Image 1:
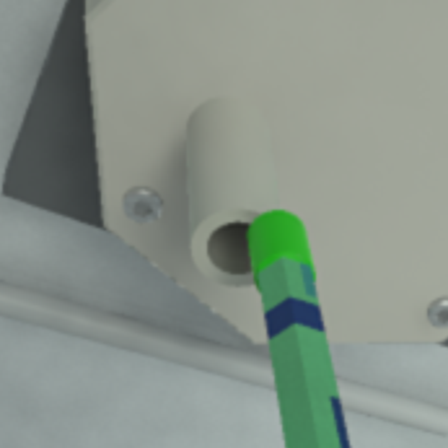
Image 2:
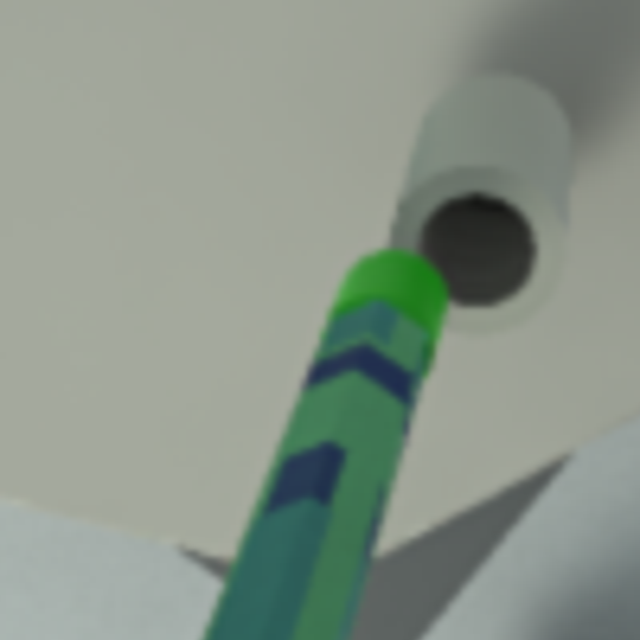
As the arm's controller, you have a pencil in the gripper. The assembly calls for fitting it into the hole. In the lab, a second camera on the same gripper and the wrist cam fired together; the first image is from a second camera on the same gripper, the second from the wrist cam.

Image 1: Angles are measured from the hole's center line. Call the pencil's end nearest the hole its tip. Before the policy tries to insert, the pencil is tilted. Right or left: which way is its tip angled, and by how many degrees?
Left, 1.7 degrees

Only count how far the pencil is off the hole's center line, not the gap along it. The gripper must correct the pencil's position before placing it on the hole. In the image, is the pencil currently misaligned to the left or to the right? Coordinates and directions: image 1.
To the right

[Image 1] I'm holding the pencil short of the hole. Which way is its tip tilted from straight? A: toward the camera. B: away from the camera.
B

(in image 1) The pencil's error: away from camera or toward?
Toward the camera.

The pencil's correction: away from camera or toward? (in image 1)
Away from the camera.
